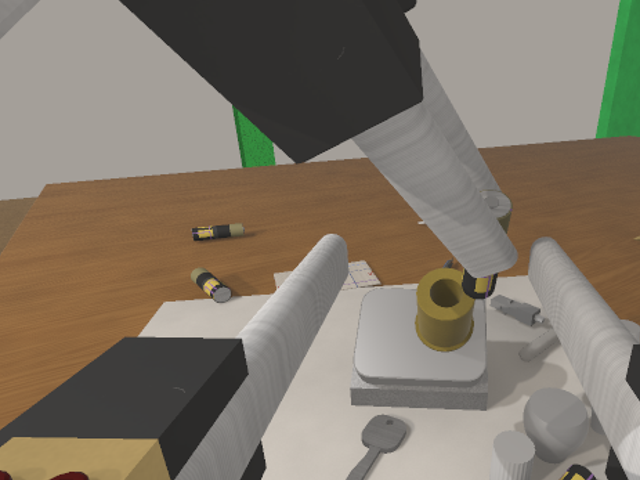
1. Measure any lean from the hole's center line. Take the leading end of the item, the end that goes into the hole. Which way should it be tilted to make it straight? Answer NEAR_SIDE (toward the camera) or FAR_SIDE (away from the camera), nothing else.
FAR_SIDE

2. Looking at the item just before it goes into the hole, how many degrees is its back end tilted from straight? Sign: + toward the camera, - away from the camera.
-4°

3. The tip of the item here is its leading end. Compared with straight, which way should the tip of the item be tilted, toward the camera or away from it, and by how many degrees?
Away from the camera, 4°

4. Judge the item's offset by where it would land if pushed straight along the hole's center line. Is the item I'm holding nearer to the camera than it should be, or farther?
It's nearer than it should be.

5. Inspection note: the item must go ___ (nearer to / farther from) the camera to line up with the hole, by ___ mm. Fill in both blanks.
Farther from, 6.6 mm

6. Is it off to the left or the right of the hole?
right

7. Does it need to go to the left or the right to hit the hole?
left
